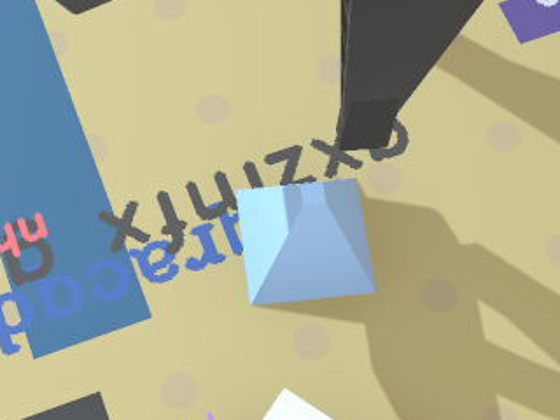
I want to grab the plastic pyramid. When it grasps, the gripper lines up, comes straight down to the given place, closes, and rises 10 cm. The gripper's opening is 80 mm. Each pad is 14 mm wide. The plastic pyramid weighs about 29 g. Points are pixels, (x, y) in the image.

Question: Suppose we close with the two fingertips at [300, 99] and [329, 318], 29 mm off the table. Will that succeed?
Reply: Yes.
